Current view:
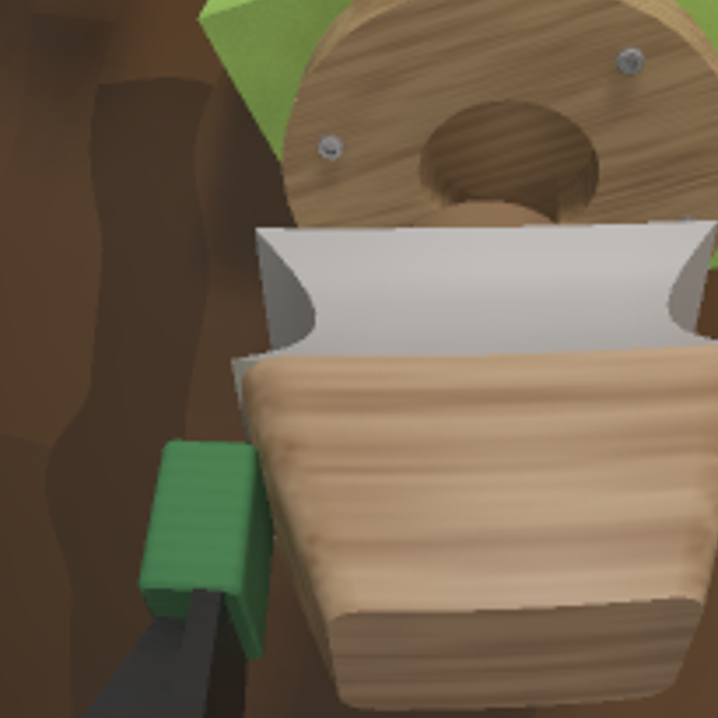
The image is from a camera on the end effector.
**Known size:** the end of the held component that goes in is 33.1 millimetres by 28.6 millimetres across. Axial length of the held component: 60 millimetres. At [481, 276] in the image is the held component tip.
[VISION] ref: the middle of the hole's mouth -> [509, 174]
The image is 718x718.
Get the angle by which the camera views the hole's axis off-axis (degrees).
39
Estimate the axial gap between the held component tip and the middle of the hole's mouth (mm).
24.0
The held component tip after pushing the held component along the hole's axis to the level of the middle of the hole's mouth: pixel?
[486, 171]
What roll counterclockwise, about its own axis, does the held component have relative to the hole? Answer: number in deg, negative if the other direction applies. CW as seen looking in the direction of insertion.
-22
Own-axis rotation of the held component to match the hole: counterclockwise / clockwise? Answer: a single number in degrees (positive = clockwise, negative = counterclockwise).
-22
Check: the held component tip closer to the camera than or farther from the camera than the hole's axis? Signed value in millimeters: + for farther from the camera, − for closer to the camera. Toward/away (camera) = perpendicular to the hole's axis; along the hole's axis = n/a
-0.6
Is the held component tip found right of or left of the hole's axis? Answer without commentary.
left
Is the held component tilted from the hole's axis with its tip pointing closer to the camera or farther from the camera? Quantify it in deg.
2 deg farther
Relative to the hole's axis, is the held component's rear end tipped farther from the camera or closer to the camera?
closer
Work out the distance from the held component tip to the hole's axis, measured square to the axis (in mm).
3.6
